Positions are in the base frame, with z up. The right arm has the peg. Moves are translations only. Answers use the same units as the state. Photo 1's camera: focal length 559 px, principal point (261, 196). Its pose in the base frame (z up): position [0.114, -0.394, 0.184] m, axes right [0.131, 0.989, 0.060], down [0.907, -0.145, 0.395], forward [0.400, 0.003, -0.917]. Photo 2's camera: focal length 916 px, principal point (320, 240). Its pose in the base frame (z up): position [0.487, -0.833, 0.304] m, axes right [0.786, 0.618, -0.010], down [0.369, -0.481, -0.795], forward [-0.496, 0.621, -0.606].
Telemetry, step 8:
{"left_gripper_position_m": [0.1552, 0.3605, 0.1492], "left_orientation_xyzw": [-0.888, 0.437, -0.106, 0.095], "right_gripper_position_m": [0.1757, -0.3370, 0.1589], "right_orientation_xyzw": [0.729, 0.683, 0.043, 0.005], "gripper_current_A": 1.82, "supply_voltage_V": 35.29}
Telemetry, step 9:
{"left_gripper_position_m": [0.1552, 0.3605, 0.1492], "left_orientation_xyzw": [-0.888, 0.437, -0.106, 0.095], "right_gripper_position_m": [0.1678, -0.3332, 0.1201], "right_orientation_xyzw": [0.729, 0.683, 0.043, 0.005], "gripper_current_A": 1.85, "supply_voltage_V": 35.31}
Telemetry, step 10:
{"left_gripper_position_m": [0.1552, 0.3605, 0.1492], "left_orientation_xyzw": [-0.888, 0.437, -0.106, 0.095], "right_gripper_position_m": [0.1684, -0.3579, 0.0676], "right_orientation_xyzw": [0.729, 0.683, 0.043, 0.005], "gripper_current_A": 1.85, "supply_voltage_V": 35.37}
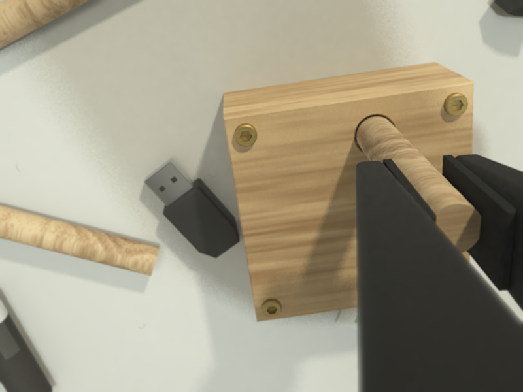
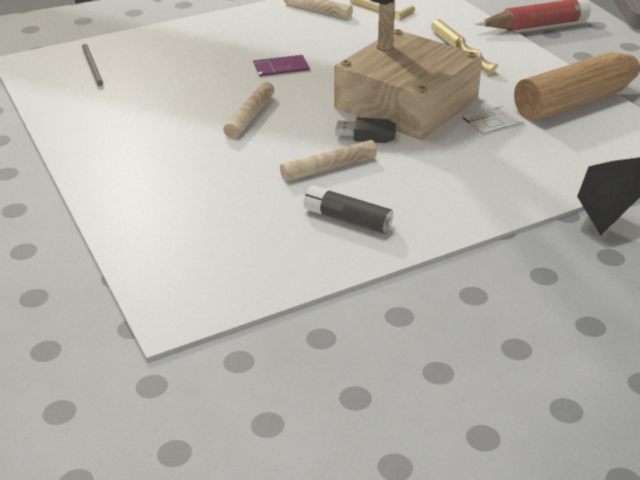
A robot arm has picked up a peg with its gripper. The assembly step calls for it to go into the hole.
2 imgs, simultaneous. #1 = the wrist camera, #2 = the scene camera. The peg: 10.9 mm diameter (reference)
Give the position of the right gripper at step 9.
[0.1678, -0.3332, 0.1201]
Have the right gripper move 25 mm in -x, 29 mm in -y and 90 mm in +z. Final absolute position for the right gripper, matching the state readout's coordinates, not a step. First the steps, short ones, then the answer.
Now at [0.1684, -0.3579, 0.0676]
Move by [-0.0250, -0.0290, 0.0900]
x: 0.1684 - 0.0250 = 0.1434
y: -0.3579 - 0.0290 = -0.3869
z: 0.0676 + 0.0900 = 0.1576
Answer: [0.1434, -0.3869, 0.1576]
